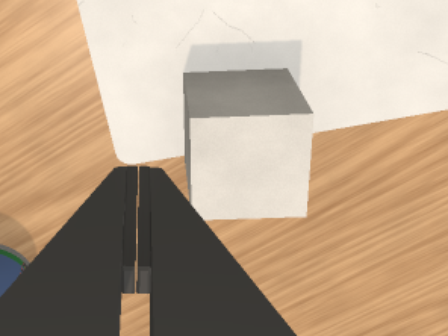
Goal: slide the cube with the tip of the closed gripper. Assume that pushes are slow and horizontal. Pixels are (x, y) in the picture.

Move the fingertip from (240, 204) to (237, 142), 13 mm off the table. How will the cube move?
It slides along with almost no turn.

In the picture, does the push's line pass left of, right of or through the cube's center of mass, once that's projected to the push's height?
Through it

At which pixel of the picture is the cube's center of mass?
(241, 141)

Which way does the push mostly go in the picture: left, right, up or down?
up
